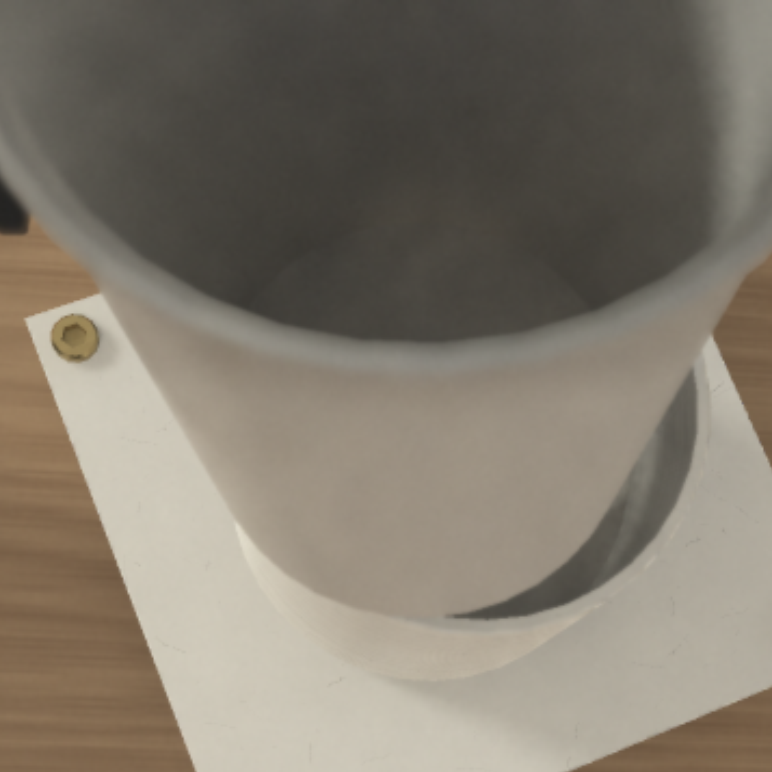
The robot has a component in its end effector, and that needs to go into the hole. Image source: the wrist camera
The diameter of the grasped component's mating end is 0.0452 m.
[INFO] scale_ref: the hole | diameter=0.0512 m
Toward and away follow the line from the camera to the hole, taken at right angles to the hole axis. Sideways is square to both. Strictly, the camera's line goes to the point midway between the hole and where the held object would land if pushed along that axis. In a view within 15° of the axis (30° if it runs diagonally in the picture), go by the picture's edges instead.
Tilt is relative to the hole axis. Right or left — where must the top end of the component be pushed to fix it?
It must be pushed to the right.
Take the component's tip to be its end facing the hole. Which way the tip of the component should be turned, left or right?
It should be turned to the left.
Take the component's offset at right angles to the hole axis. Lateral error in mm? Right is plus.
-4.9 mm
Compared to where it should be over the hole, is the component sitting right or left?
left
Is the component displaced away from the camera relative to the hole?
No
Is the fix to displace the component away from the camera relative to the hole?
Yes
